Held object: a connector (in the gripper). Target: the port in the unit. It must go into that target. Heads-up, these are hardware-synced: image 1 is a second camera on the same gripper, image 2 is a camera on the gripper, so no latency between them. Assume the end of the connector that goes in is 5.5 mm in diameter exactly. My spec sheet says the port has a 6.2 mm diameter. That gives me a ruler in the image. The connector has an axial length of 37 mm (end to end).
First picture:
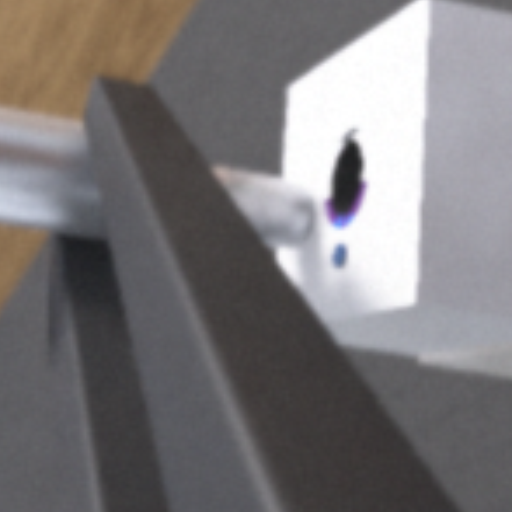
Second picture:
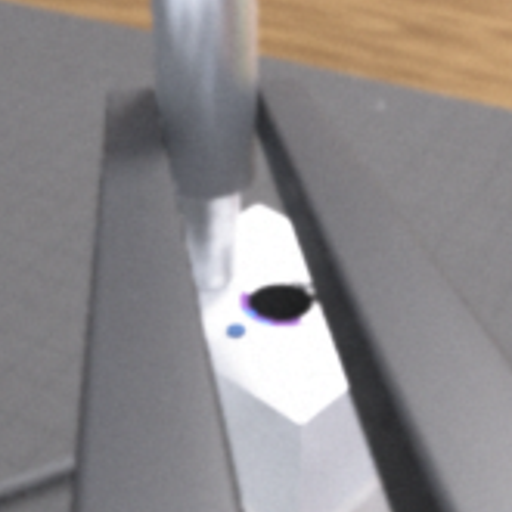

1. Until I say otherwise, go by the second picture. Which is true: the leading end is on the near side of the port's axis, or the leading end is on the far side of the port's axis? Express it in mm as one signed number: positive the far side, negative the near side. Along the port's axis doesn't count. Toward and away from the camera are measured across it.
3
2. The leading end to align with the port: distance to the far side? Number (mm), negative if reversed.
-3
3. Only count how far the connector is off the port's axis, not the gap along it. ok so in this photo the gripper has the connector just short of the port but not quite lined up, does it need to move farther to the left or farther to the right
farther to the right
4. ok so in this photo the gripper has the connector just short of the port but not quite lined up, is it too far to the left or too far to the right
too far to the left
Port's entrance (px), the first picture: (347, 177)
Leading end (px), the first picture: (305, 218)
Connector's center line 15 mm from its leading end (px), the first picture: (124, 186)
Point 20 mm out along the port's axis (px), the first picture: (89, 131)
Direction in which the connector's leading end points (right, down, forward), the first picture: [0.97, 0.18, 0.19]
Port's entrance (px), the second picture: (280, 301)
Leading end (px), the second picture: (210, 278)
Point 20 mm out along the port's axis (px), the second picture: (281, 100)
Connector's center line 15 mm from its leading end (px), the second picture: (206, 134)
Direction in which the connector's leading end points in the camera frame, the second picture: [0.03, 0.92, 0.40]
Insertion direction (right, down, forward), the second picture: [0.03, 0.92, 0.40]
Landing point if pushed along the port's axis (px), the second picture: (210, 279)
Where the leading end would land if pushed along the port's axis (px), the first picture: (306, 218)
